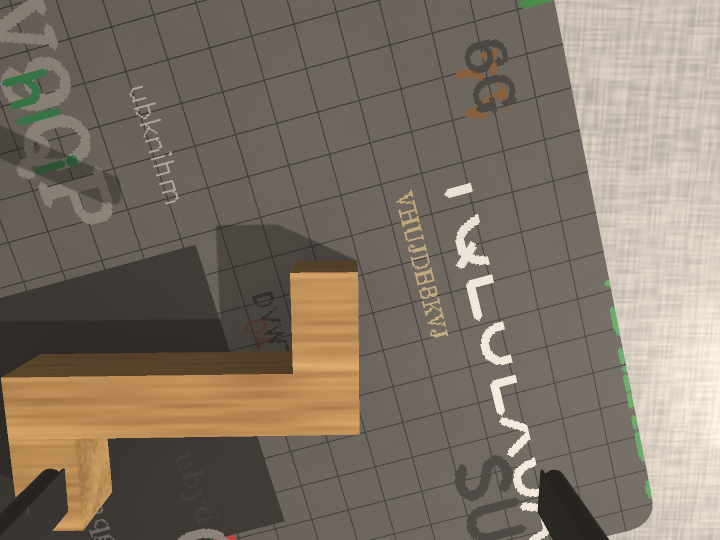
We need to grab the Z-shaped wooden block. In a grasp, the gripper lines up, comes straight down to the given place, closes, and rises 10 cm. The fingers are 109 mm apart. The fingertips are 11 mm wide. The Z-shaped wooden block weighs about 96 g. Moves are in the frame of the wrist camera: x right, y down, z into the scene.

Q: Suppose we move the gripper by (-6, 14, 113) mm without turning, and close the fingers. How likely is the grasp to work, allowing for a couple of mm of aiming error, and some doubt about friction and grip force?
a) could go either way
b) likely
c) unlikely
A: c

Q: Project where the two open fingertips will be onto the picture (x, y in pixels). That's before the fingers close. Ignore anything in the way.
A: (189, 421) and (442, 422)
